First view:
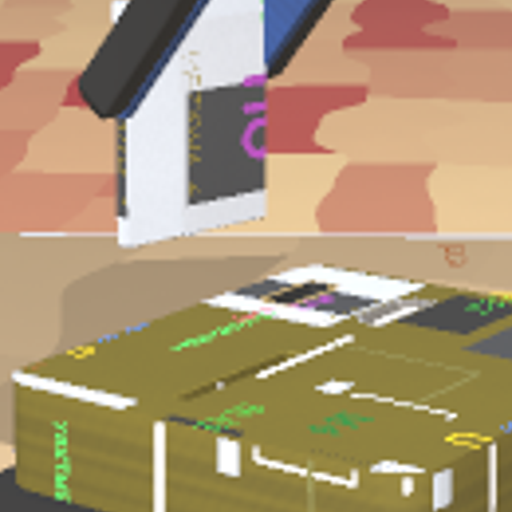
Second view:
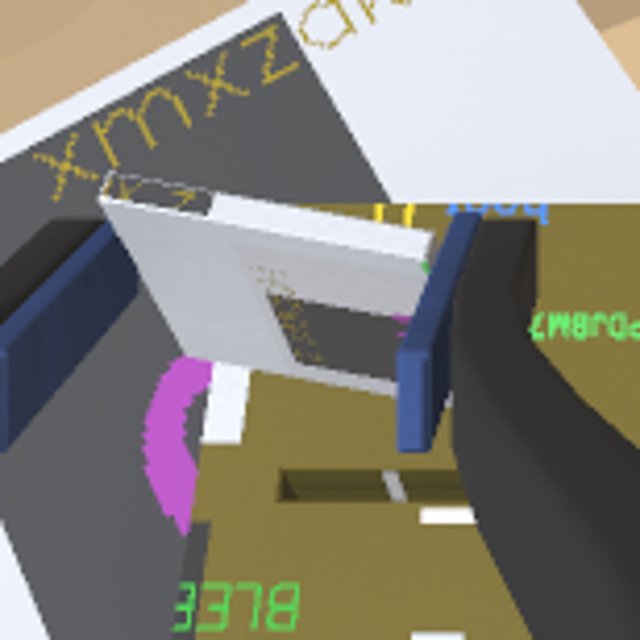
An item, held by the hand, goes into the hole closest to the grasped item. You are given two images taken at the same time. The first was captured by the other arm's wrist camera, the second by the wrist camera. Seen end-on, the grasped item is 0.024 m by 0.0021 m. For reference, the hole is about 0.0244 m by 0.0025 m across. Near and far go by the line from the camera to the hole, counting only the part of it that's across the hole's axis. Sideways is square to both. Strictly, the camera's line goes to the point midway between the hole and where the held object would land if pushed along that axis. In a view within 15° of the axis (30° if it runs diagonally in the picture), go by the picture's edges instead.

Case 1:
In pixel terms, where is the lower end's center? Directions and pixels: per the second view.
[329, 371]

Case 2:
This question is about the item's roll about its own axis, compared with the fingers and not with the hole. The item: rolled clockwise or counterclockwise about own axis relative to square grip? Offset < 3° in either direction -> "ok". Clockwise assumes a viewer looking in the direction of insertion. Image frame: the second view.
Clockwise

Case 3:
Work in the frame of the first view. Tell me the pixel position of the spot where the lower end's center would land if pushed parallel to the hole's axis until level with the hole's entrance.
[196, 380]

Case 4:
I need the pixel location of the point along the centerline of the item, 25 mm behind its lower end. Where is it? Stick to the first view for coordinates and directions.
[191, 45]

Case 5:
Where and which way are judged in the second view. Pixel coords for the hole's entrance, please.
[416, 484]

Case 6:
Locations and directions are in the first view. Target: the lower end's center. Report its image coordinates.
[194, 231]

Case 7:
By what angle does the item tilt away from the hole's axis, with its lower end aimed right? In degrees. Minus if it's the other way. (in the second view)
0

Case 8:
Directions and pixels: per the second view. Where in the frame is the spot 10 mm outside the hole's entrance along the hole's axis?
[404, 449]

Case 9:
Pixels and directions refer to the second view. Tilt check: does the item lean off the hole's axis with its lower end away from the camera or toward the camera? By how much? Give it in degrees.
0°

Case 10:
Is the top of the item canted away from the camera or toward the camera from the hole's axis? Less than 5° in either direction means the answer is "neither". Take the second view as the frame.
neither

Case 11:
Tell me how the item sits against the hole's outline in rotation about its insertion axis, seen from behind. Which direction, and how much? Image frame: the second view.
Clockwise, 11 degrees

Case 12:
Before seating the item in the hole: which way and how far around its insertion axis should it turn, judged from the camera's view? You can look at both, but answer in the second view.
counterclockwise 11°

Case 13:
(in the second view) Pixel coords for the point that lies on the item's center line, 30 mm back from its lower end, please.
[269, 226]

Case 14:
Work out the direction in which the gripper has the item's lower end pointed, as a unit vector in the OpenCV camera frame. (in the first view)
[0.01, 0.99, 0.13]

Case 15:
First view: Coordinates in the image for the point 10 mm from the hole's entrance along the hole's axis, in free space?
[237, 302]

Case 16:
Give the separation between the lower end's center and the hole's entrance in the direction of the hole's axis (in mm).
20.5 mm

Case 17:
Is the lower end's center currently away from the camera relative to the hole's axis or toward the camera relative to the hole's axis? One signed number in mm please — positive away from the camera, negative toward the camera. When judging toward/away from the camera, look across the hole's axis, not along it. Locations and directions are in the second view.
5.1

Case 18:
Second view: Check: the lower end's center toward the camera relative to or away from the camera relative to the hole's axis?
Away

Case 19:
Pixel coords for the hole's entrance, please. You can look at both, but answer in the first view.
[238, 374]

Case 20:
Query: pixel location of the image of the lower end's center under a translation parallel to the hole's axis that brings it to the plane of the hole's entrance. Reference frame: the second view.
[361, 448]
